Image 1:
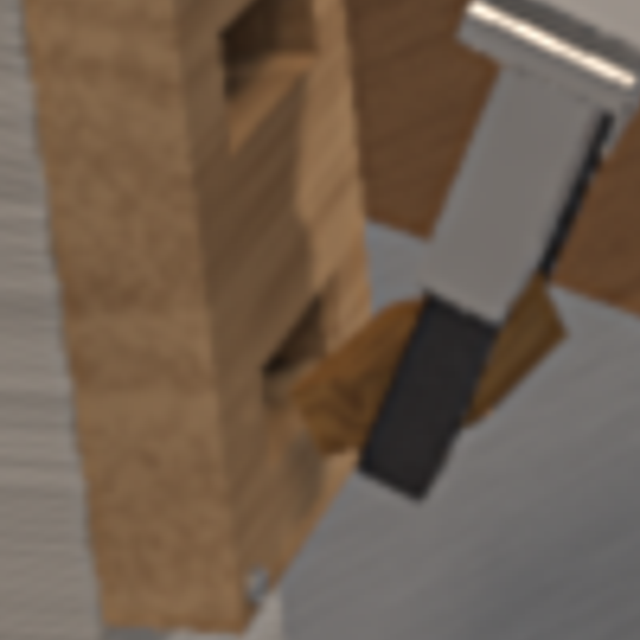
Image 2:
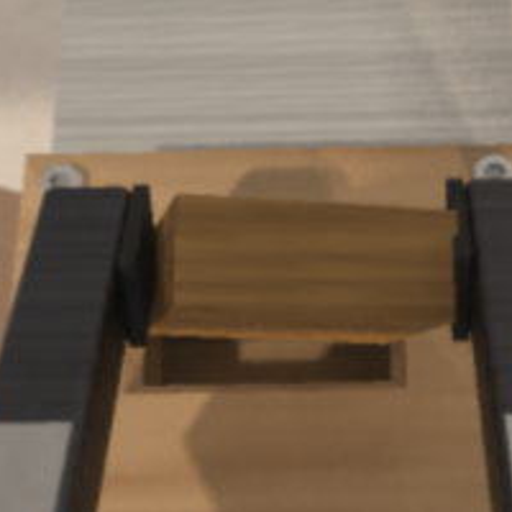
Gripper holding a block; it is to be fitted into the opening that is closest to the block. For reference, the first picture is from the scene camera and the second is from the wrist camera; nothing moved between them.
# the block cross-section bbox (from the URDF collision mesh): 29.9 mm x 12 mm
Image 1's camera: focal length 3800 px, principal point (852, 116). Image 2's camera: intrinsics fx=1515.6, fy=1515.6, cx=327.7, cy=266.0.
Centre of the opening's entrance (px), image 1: (303, 368)
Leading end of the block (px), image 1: (354, 379)
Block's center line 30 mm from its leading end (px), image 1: (503, 347)
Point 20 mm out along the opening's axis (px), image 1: (424, 376)
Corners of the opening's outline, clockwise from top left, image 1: (331, 286), (339, 363), (274, 454), (266, 374)
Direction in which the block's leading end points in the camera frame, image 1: [-0.83, 0.20, 0.52]
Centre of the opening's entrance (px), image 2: (266, 328)
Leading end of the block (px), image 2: (268, 290)
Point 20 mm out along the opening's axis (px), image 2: (255, 252)
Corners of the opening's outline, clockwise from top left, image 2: (145, 282), (388, 278), (391, 375), (139, 379)
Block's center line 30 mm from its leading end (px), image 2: (316, 259)
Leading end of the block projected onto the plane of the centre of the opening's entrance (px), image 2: (272, 321)
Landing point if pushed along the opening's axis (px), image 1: (302, 376)
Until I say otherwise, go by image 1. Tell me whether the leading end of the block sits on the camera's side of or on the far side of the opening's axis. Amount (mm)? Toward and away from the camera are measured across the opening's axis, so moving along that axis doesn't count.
Camera's side, 0.3 mm
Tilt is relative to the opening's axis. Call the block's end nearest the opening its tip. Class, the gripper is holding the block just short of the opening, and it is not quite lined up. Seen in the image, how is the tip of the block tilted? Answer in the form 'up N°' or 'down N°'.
down 12°
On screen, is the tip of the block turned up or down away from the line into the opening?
down
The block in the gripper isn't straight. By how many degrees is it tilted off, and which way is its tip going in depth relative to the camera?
22°, tip away from the camera
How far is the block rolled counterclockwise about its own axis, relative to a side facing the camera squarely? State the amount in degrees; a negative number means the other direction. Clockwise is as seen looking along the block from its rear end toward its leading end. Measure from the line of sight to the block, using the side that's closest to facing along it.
20
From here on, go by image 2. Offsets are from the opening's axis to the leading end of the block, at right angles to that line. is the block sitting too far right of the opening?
yes
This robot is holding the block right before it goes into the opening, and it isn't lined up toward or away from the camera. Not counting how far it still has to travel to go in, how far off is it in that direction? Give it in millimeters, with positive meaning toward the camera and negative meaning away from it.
-0.8 mm
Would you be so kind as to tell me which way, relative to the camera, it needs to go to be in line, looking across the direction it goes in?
Toward the camera
